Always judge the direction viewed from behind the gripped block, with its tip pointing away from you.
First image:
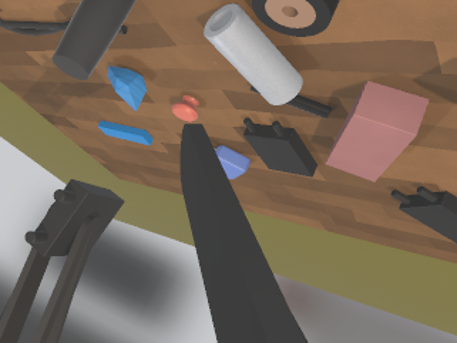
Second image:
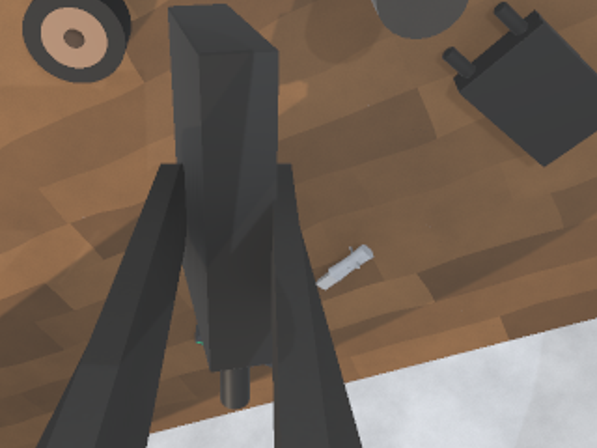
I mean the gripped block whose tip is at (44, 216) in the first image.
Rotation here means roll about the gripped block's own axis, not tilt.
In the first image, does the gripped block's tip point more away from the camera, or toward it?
toward
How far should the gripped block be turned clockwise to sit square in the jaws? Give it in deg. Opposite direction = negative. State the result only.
14
